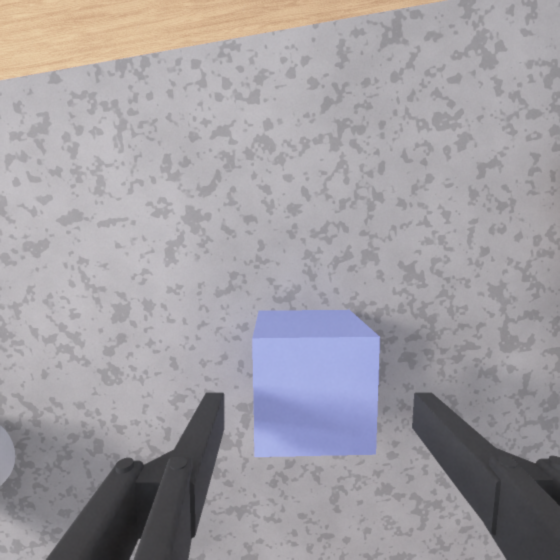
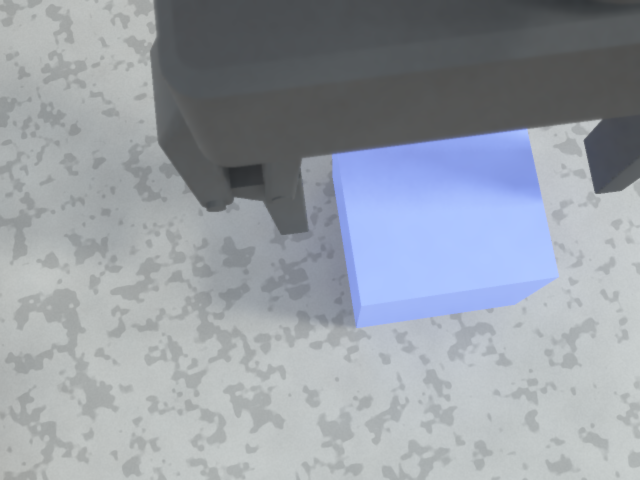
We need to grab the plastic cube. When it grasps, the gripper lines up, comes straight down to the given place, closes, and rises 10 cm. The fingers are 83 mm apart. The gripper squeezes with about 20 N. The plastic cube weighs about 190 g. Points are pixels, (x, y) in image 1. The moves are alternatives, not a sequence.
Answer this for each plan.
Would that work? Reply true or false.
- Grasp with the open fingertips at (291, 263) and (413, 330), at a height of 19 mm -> false
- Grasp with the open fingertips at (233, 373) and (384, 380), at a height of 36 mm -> true
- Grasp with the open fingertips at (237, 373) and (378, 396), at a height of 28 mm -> true
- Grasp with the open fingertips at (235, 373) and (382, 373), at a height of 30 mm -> true
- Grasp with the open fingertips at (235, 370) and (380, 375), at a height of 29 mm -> true
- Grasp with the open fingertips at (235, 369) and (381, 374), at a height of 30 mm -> true
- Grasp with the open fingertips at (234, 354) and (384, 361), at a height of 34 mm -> true
